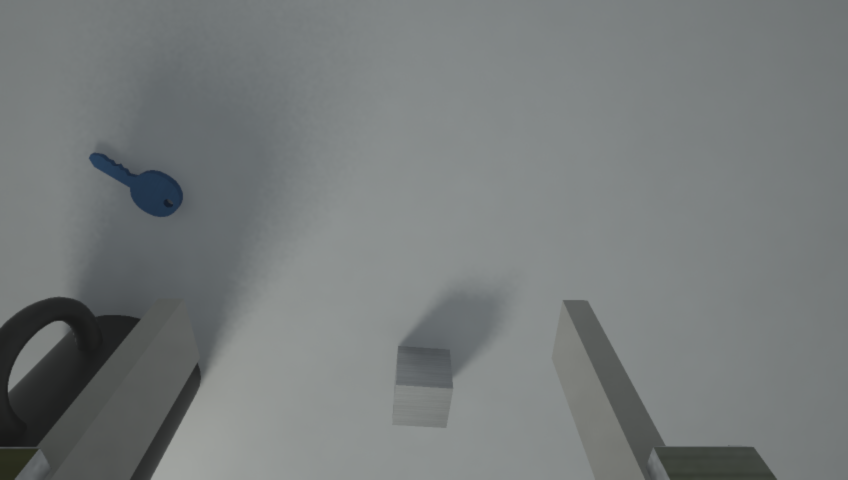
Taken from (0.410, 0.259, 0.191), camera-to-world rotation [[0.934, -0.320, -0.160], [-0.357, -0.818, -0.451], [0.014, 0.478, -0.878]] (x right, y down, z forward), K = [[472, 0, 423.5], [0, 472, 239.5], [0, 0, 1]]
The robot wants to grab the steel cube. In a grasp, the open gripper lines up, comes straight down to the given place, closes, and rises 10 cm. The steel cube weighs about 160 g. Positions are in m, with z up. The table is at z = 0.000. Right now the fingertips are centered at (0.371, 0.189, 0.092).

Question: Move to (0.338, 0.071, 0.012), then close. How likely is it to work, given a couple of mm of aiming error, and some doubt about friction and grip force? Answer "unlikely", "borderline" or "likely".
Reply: borderline

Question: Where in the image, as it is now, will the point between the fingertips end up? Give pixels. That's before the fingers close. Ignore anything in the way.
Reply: (419, 411)

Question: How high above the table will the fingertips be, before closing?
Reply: 0.012 m

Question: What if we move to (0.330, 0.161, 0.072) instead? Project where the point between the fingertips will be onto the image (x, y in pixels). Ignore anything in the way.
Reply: (302, 384)

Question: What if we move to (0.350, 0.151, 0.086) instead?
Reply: (364, 421)

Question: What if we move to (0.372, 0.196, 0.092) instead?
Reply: (369, 304)

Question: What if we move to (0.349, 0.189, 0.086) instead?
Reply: (305, 335)

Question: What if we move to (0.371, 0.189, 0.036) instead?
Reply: (388, 229)

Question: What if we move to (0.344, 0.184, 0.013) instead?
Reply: (335, 234)

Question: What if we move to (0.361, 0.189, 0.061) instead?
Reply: (355, 273)

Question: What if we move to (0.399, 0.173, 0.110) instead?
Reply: (504, 392)
